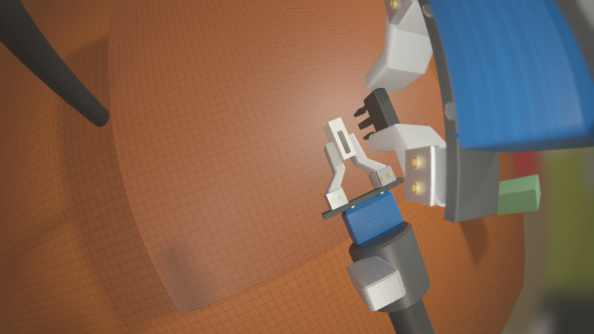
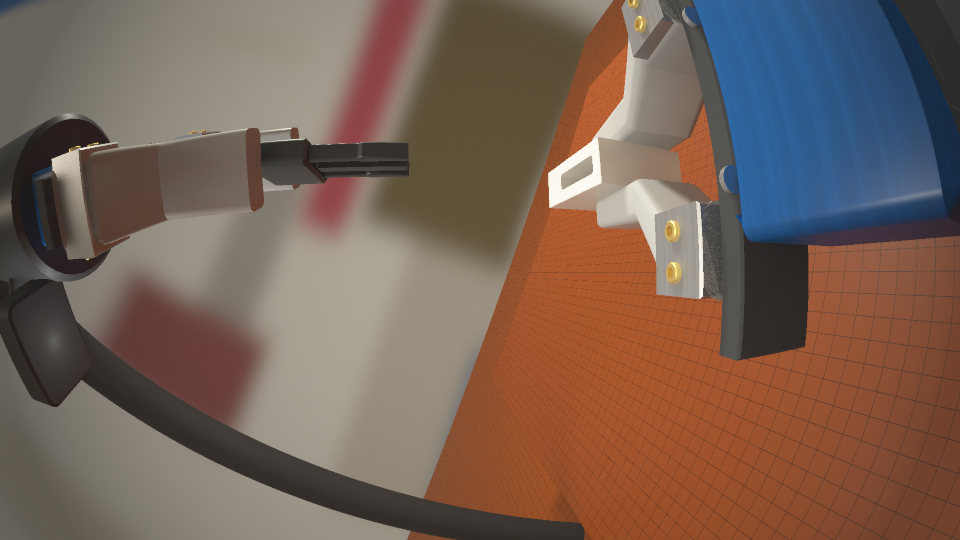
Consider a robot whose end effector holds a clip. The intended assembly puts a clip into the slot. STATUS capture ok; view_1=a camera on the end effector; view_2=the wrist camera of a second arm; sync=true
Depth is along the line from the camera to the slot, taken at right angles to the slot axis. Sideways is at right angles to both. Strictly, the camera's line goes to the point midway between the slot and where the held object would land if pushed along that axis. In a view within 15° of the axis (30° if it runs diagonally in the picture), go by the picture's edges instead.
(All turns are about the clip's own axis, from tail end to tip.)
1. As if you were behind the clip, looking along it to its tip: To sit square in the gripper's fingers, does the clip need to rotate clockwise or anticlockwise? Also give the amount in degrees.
21.5° clockwise
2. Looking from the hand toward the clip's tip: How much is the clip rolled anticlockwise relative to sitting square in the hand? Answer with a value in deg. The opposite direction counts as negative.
21.5
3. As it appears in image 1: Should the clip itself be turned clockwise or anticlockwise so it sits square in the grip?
Clockwise
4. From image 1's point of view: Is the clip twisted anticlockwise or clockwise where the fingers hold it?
Anticlockwise
